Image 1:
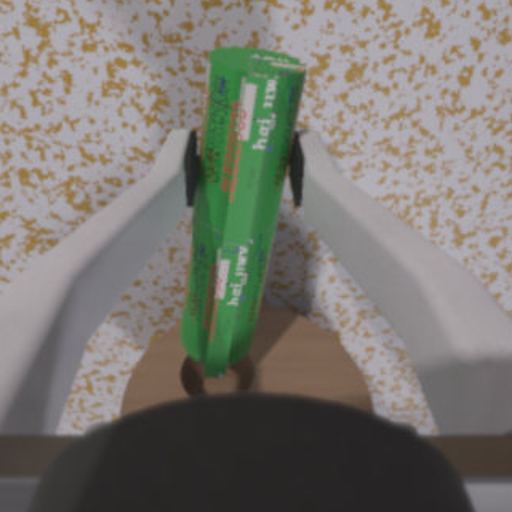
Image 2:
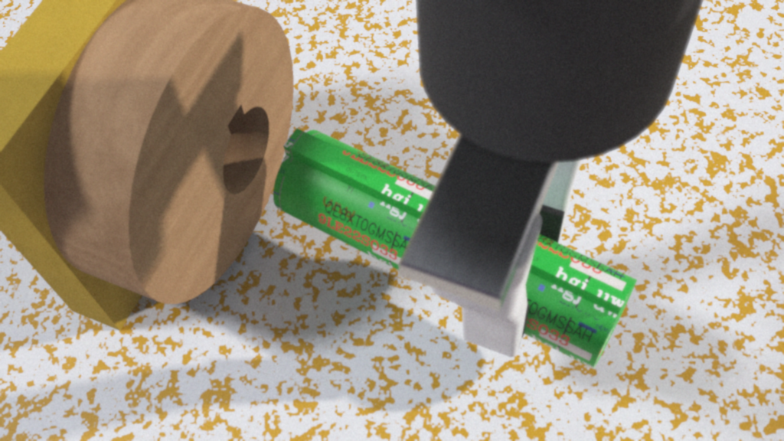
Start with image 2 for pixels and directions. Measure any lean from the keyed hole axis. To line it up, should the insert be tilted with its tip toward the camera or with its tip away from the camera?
Tilt it 3° with its tip toward the camera.
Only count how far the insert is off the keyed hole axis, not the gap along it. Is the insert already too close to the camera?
No
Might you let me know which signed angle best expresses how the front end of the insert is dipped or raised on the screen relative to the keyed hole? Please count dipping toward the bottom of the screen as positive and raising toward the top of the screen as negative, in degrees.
-7°
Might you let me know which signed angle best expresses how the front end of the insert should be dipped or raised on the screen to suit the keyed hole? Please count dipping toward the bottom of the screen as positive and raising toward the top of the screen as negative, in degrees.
+7°
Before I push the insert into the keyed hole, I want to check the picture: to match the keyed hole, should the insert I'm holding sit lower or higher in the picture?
higher
